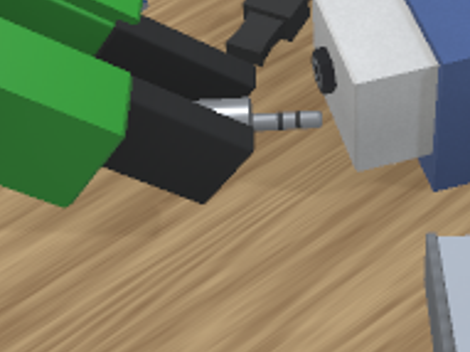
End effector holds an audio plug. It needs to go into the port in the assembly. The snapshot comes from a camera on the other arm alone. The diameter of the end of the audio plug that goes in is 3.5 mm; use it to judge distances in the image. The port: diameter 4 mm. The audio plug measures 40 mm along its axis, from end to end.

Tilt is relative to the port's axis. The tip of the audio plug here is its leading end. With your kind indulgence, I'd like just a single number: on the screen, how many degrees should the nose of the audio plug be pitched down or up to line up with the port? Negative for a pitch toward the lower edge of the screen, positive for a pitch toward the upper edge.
+10°
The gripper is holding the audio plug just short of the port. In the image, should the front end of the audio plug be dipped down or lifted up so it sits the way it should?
up
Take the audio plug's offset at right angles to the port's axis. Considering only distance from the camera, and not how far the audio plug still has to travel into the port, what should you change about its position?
Move it farther from the camera
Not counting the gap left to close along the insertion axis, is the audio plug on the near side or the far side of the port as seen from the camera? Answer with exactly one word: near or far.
near
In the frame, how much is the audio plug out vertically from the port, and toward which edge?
9.3 mm, toward the bottom edge
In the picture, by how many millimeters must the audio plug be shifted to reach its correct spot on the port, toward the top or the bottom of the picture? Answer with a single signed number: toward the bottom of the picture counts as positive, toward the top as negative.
-9.3 mm
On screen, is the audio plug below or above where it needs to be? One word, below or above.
below
